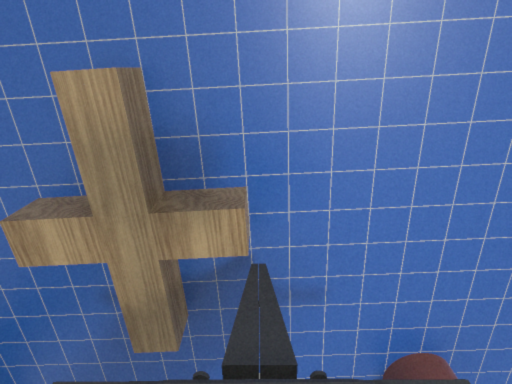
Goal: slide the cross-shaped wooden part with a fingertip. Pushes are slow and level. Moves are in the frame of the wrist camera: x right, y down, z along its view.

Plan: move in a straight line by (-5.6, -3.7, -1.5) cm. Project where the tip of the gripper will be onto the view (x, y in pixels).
(139, 195)

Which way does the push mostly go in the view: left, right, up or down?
left

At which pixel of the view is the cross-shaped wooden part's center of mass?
(137, 225)

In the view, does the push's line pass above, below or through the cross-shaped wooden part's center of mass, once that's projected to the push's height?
Above it

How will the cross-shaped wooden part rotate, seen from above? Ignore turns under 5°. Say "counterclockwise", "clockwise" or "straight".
counterclockwise
